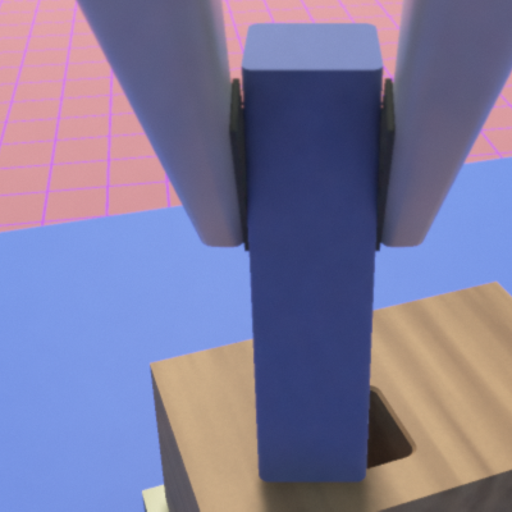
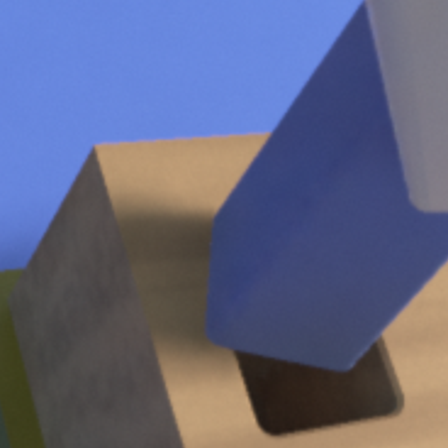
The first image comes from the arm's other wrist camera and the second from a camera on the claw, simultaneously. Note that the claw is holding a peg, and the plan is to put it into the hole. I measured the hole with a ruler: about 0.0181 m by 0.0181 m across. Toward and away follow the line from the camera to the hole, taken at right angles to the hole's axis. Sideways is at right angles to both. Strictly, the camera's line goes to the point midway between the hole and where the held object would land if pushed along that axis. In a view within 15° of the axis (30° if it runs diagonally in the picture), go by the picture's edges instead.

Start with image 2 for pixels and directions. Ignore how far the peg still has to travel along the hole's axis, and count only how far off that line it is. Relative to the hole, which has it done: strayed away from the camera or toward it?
away

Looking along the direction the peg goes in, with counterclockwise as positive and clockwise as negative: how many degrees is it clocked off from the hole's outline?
-20.9°

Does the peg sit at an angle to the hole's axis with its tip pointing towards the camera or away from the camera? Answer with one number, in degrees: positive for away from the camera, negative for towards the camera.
0.0

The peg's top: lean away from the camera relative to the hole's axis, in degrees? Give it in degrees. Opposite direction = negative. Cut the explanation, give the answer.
0.0
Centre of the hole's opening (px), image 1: (347, 429)
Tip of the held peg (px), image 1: (312, 442)
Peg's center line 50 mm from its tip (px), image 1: (312, 188)
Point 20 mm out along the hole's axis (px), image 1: (350, 340)
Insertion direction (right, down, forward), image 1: [0.00, 0.86, 0.50]
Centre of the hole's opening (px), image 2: (311, 350)
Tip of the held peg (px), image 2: (283, 289)
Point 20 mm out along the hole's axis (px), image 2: (384, 265)
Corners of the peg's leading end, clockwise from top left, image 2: (213, 206), (355, 240), (353, 374), (204, 343)
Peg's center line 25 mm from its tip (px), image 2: (372, 176)
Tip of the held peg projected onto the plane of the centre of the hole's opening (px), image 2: (279, 294)
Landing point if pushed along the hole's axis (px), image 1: (312, 447)

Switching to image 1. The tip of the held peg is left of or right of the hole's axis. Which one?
Left
